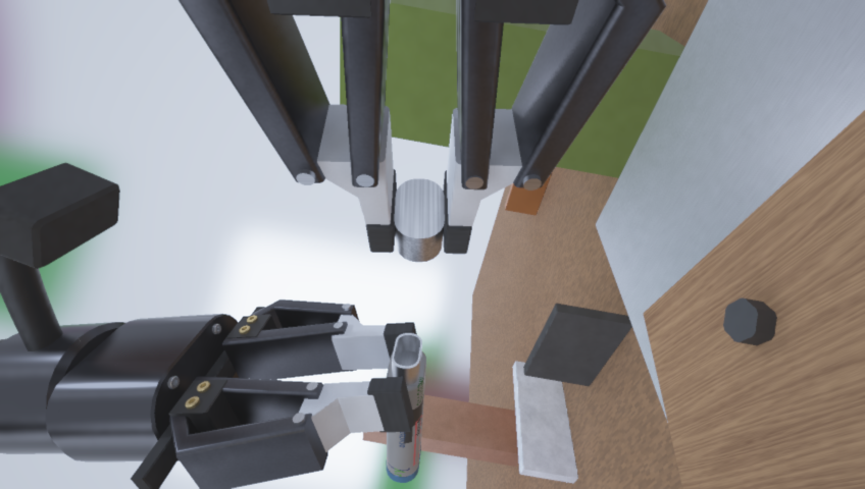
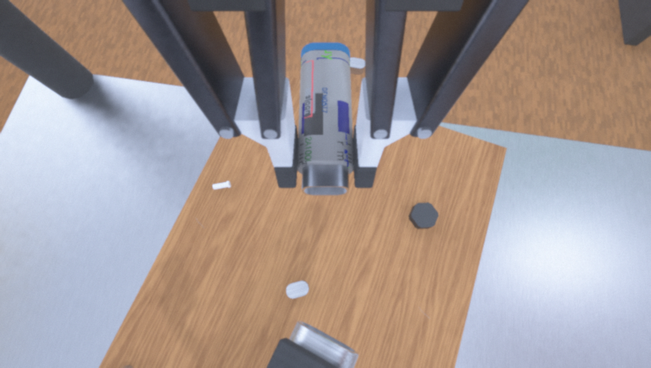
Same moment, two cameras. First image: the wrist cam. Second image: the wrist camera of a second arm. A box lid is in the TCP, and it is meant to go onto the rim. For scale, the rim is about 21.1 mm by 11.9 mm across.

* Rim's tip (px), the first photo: (407, 349)
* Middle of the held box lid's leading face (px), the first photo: (419, 232)
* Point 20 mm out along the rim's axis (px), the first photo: (408, 314)
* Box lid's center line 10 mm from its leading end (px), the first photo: (419, 215)
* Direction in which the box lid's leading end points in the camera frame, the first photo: [-0.04, 0.56, 0.83]
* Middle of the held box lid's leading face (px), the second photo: (327, 336)
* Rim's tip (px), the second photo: (325, 191)
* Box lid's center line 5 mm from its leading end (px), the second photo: (322, 350)
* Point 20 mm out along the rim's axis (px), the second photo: (325, 235)
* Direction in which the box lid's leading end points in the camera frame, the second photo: [0.44, -0.84, 0.32]
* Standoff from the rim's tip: 58 mm
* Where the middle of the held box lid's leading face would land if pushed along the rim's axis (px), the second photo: (327, 193)
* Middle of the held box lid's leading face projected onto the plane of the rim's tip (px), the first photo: (414, 349)
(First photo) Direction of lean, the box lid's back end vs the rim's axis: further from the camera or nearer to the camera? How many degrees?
Nearer, 26.0 degrees
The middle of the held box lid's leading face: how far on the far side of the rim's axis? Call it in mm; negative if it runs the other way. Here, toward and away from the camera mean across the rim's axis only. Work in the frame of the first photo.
+1
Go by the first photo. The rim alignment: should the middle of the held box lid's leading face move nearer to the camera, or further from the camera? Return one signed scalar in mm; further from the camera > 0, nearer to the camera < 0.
-1
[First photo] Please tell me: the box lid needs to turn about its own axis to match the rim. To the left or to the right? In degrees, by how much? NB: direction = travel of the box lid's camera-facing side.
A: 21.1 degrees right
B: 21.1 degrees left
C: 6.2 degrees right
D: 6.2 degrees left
D
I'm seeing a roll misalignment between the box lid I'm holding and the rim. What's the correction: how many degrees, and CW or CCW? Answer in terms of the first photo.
6.2° CW
